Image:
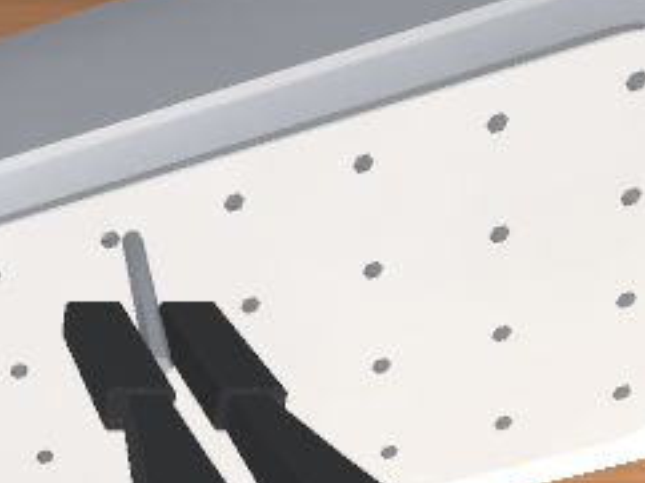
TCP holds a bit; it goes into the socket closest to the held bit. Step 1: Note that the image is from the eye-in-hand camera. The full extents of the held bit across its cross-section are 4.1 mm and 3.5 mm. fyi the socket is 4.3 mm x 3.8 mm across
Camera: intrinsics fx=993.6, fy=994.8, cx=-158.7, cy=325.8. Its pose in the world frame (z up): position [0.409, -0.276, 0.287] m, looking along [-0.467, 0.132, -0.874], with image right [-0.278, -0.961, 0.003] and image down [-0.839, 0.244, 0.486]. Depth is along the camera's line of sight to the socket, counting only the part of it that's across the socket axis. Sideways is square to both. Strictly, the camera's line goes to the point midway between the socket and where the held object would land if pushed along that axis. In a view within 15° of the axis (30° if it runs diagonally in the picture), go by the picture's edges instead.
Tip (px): (132, 239)
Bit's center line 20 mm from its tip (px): (141, 281)
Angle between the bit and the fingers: 10°
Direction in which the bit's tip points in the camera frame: [0.17, -0.46, 0.87]
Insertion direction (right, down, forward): [0.00, -0.49, 0.87]
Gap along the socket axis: 10.4 mm
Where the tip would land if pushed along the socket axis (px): (119, 218)
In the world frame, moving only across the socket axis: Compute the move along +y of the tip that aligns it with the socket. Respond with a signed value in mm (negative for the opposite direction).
+2.5
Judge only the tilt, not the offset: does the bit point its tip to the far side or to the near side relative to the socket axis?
Far side
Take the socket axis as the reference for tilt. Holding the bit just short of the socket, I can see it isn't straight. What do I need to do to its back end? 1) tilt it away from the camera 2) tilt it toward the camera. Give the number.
1
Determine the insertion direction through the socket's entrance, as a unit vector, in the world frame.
[0.00, 0.00, -1.00]
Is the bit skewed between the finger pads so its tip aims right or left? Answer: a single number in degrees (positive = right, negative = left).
+10
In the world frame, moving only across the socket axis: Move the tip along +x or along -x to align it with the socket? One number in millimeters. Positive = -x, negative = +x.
+4.3
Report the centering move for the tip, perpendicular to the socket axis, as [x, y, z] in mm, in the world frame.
[-4.3, 2.5, 0.0]
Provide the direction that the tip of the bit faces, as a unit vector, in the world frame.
[-0.07, -0.16, -0.98]
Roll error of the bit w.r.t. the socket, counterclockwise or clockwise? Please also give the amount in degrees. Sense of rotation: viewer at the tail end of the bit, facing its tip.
Hard to tell from this view: somewhere between 20° clockwise and 17° counterclockwise. I'd look again from closer, or from another side.
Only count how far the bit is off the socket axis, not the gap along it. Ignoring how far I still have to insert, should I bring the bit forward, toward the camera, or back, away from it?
I should bring it back.
